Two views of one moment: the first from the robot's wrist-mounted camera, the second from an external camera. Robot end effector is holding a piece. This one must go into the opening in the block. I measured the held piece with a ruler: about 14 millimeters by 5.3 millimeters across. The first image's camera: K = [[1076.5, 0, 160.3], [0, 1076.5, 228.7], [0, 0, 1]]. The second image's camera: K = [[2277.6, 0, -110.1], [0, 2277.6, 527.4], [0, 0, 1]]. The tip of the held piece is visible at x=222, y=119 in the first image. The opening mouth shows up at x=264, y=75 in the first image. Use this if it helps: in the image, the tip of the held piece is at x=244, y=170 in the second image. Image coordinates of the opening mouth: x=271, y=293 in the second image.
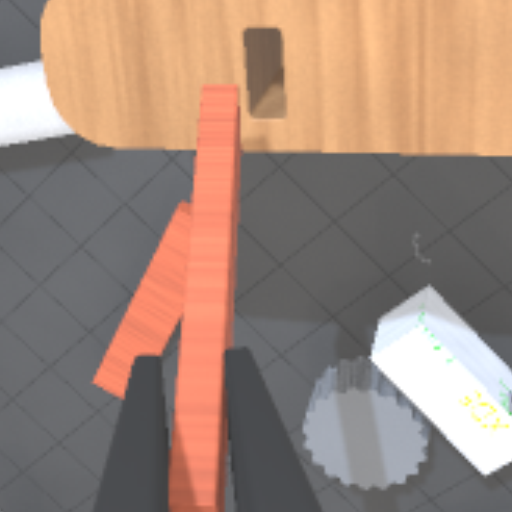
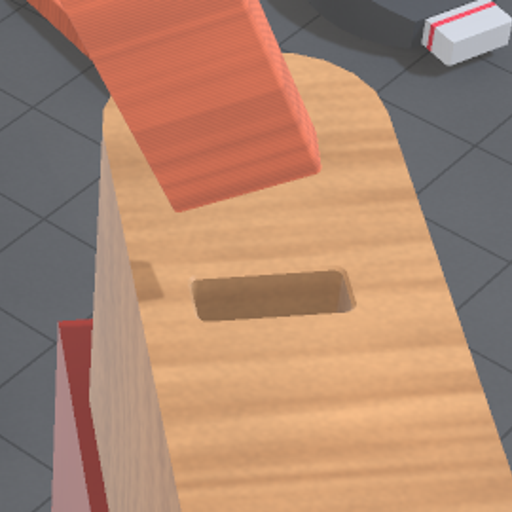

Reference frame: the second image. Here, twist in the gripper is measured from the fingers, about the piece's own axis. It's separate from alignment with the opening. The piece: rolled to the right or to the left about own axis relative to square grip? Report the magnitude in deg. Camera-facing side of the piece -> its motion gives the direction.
1° right
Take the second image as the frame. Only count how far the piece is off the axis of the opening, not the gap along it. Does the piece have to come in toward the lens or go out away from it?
in
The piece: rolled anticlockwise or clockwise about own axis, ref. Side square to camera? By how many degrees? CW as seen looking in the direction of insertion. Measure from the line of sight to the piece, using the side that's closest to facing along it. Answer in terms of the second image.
15° clockwise
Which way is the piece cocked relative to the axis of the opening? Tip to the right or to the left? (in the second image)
right
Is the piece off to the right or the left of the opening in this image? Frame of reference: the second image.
The left
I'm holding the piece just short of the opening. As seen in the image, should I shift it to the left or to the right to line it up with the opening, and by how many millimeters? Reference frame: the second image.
To the right, 3.8 mm
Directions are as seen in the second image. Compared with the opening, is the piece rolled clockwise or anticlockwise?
clockwise
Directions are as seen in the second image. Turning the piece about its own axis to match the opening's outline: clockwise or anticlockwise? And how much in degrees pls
5° anticlockwise
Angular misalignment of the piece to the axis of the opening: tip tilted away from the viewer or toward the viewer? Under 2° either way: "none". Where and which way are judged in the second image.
away
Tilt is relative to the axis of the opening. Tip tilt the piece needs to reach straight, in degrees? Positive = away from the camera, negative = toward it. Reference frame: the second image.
-15°
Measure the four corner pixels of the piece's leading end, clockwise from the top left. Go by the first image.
x=201, y=84, x=238, y=83, x=241, y=152, x=206, y=153
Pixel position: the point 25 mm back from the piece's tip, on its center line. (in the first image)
x=213, y=250
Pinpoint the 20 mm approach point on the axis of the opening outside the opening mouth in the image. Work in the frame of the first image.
x=233, y=121
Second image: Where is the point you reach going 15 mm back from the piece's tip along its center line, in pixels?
x=194, y=70
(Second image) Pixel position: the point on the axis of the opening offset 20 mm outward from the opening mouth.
x=293, y=124
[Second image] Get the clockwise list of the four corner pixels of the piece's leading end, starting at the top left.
x=169, y=169, x=315, y=127, x=322, y=172, x=173, y=214
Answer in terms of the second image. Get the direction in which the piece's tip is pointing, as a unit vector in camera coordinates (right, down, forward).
[0.41, 0.46, 0.79]
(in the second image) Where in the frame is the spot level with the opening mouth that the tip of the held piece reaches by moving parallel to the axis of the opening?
x=233, y=267
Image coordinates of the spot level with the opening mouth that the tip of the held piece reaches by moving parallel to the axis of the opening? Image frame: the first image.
x=240, y=92
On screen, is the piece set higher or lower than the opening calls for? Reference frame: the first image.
lower
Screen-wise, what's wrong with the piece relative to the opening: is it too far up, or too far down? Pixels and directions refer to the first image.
It's too far down on the screen.
